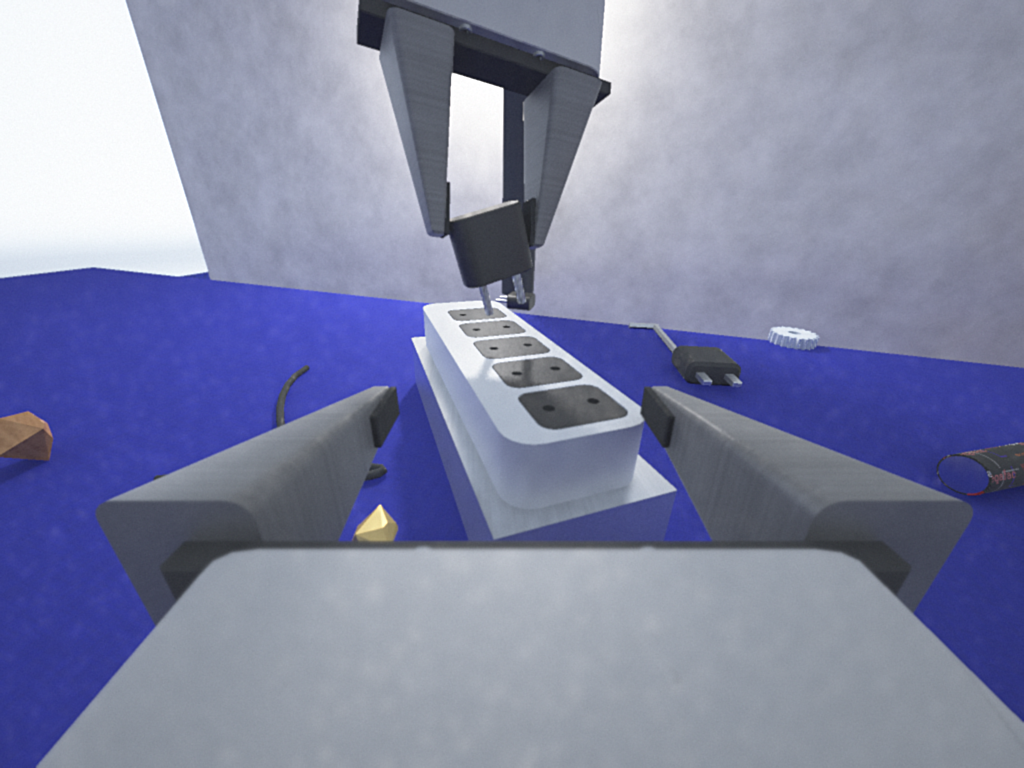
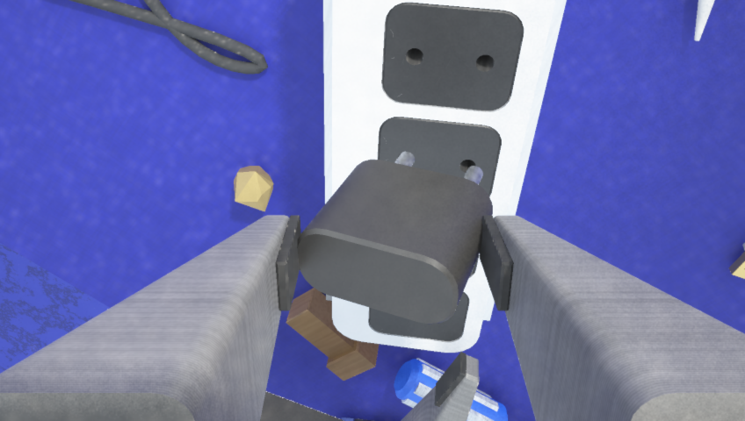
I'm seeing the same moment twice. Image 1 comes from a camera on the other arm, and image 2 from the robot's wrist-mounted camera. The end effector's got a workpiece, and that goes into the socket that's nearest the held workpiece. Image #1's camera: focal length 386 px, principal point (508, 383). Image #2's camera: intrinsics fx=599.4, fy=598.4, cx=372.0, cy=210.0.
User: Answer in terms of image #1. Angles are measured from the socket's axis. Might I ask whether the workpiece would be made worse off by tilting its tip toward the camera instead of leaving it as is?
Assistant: No
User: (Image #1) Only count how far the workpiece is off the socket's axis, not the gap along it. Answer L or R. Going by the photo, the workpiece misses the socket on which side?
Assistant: L
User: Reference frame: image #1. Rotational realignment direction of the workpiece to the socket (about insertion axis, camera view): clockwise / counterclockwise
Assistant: clockwise
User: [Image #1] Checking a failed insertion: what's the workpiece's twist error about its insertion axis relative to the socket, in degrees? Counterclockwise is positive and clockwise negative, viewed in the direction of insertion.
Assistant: 2°
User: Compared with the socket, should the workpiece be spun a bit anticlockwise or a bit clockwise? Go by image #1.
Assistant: clockwise
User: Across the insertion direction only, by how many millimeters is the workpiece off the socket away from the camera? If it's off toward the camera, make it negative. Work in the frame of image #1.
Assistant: +10 mm
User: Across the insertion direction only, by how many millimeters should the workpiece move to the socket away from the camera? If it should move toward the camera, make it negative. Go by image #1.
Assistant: -10 mm
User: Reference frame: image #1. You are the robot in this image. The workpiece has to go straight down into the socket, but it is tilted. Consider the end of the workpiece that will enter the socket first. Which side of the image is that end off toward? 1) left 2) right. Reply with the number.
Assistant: 2
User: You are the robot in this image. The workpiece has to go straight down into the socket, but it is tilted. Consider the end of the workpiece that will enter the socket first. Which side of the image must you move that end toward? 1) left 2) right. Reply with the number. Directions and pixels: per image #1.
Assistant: 1
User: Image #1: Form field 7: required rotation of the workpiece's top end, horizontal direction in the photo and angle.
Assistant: Right, 14°
